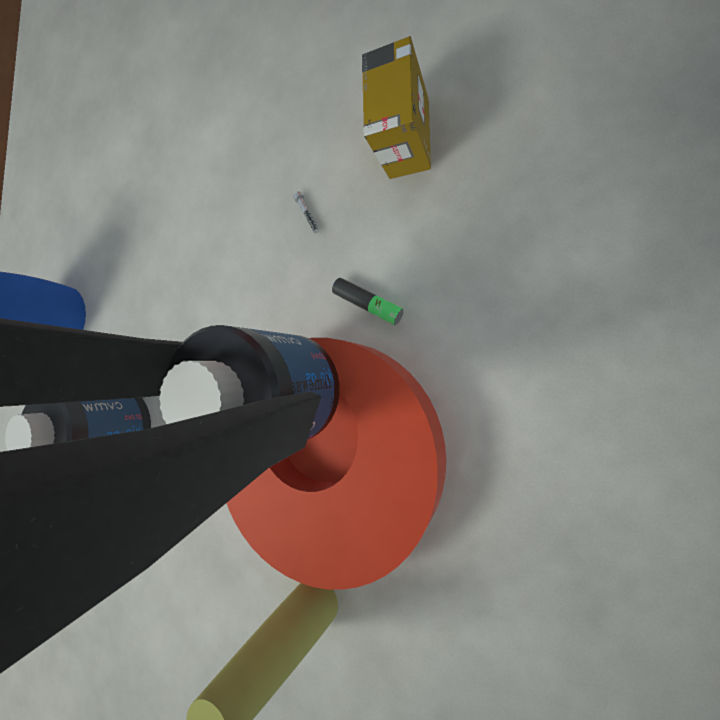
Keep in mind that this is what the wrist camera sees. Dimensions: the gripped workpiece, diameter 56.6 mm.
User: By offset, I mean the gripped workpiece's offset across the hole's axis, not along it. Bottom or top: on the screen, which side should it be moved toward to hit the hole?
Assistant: bottom
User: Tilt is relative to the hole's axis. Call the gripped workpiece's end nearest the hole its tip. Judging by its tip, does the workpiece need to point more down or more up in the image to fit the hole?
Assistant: down
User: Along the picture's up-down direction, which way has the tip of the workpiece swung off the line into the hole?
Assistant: Upward
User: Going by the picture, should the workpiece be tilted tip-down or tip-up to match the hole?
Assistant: tip-down
